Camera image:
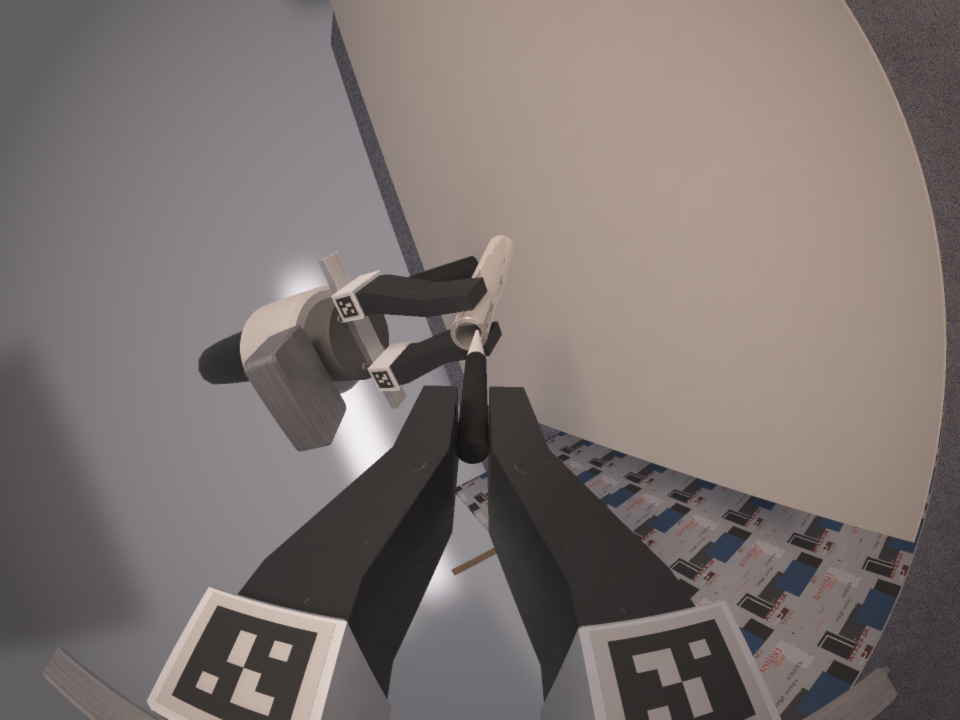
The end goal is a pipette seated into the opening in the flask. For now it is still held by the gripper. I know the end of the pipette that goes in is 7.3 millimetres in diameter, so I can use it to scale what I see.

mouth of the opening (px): (468, 334)
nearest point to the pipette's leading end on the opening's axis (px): (468, 336)
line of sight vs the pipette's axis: 16.4°
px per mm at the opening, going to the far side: 1.9
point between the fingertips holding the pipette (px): (473, 425)
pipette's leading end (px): (477, 331)
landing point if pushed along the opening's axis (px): (477, 329)

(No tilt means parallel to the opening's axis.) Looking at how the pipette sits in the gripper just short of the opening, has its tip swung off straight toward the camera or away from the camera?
Its tip has swung 13.5° away from the camera.

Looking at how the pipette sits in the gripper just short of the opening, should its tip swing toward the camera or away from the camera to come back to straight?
Its tip should swing 13.5° toward the camera.

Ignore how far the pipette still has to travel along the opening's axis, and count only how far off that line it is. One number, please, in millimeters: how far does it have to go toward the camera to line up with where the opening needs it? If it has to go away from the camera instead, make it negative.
-4 mm

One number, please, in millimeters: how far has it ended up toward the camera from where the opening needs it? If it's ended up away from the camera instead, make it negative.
+4 mm
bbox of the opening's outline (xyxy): [455, 322, 482, 346]

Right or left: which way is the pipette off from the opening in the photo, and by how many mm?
Right, 3 mm
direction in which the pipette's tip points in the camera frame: [0.00, -0.35, 0.94]
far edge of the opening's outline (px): (464, 345)
